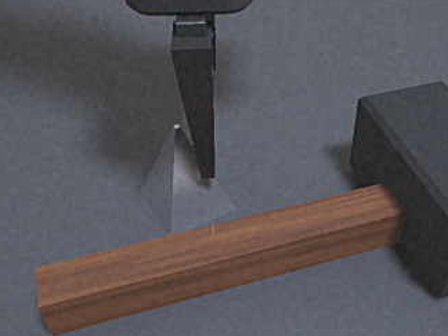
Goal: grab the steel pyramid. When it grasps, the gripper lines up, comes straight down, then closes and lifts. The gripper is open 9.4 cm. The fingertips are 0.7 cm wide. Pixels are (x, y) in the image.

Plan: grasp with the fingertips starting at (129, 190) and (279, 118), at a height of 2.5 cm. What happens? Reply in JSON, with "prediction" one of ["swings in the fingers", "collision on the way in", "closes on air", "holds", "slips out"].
{"prediction": "holds"}
